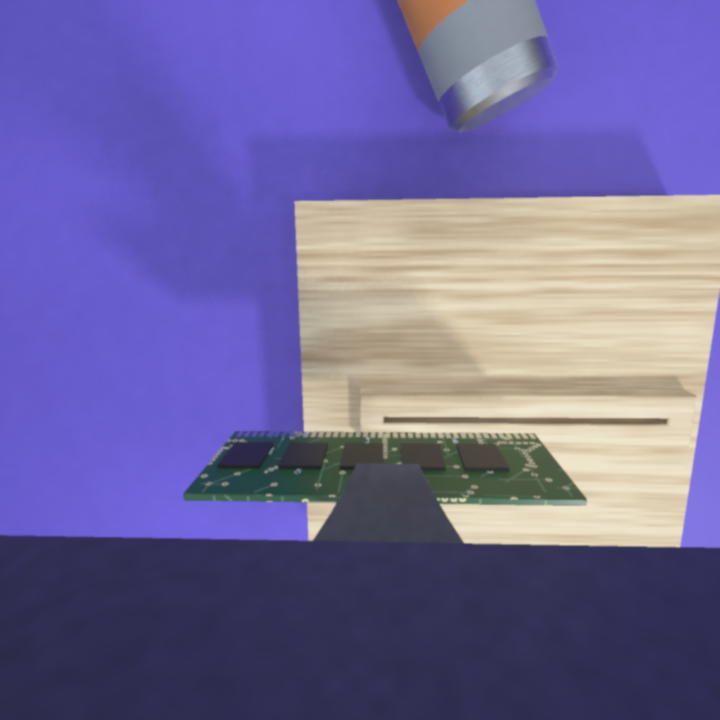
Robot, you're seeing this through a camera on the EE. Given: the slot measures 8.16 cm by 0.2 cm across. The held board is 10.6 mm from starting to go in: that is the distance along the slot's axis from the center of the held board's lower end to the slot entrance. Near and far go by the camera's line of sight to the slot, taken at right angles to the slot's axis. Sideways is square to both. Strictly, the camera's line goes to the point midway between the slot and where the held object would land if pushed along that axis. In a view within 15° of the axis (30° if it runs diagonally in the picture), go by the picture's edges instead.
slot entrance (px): (524, 421)
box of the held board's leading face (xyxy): [242, 430, 527, 438]
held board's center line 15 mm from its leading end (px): (382, 458)
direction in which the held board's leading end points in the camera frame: [0.04, -0.22, 0.97]
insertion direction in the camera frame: [0.04, -0.22, 0.97]
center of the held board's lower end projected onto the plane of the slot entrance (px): (383, 420)

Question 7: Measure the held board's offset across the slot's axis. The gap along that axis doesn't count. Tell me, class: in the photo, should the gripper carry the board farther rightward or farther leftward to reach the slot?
It should carry it farther rightward.

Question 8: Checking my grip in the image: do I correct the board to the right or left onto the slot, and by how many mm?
Right, 38.1 mm

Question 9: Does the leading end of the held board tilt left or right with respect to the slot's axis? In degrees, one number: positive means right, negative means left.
0

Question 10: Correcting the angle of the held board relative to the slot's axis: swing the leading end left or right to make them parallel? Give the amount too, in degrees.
0°
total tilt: 0°
